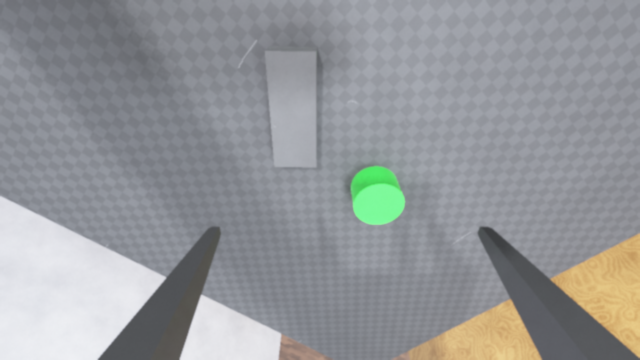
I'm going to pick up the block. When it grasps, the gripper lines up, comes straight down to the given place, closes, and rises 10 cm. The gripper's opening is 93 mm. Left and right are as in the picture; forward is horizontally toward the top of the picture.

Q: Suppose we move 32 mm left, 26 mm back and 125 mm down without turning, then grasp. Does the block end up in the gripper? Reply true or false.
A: false

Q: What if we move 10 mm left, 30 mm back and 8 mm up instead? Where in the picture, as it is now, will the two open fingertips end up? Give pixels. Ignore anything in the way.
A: (203, 302) and (441, 303)

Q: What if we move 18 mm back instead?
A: (228, 263) and (466, 263)
